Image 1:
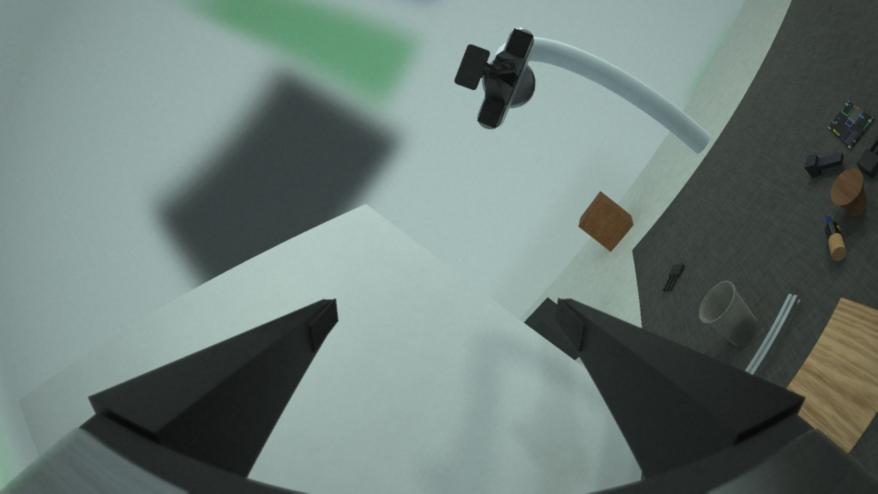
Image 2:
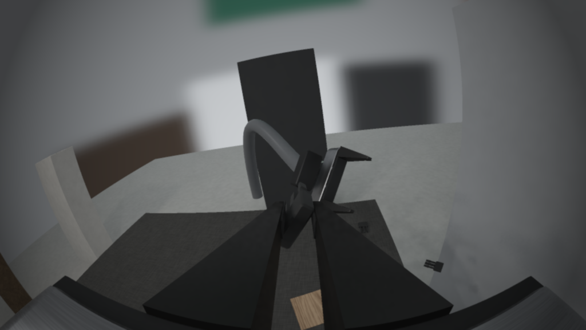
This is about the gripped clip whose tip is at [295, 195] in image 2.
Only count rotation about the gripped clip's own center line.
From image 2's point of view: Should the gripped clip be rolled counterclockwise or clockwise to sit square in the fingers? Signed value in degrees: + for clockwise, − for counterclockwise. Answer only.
-29.9
